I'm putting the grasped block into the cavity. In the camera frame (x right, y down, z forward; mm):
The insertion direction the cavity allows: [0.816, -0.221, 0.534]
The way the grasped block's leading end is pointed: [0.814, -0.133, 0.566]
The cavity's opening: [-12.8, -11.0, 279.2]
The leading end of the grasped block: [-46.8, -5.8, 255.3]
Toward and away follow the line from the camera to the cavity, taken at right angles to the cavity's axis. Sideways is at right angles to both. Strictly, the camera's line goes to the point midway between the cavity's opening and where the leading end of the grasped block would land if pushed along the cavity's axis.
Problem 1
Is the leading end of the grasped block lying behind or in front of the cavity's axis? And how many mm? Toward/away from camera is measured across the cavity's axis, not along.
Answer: 1.7 mm in front

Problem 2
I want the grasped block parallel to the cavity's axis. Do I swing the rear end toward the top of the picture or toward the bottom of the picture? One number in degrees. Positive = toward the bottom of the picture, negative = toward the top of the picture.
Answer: 5

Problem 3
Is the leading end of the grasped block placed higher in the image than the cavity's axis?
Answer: yes

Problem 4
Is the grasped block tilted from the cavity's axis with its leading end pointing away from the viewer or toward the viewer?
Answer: away
